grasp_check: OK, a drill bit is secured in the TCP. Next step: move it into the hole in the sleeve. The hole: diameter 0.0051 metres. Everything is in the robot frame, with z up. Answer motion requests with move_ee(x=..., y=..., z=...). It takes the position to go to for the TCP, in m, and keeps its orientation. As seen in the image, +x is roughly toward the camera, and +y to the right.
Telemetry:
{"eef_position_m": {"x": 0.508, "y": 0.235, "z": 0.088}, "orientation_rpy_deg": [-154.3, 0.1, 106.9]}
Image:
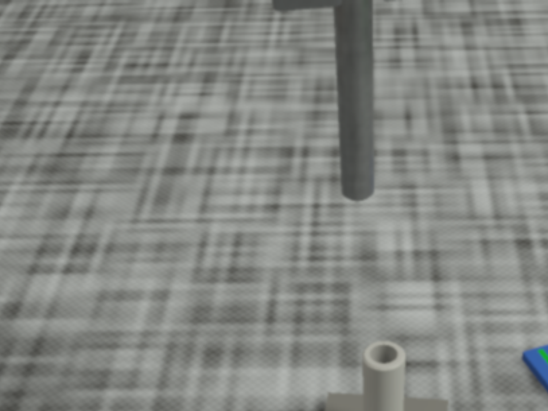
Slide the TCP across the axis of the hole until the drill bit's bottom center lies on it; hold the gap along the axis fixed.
move_ee(x=0.504, y=0.239, z=0.088)
